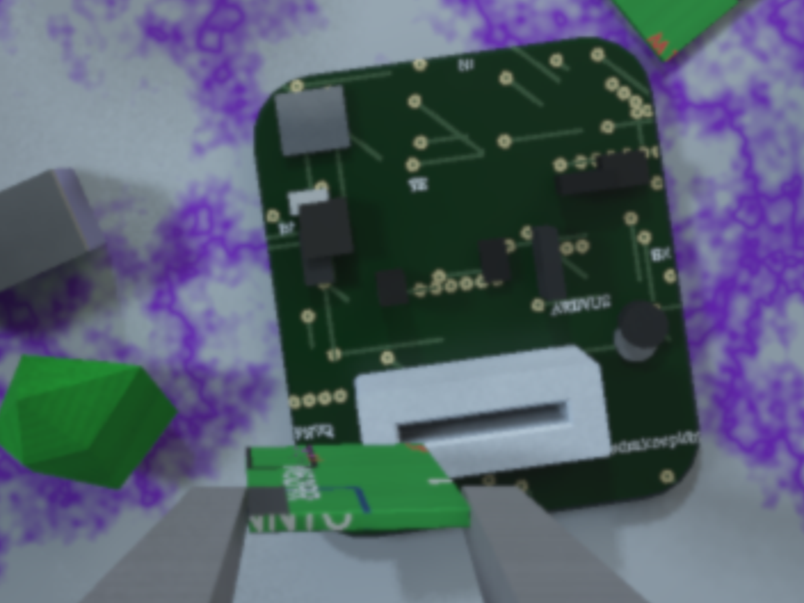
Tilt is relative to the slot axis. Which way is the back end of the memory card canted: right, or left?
It's canted right.
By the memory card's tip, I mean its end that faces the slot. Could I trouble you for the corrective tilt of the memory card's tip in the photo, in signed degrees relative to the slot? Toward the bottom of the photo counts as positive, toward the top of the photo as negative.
-2°
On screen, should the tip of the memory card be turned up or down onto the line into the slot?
up
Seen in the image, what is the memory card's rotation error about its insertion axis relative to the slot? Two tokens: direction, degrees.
clockwise 8
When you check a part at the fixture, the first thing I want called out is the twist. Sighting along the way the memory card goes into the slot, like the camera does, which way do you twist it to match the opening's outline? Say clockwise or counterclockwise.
counterclockwise
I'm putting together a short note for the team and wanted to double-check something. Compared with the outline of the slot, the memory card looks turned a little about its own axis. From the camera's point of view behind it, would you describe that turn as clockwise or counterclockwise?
Clockwise
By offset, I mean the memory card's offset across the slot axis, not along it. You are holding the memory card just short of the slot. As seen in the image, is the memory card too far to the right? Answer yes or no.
No
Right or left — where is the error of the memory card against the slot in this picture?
Left
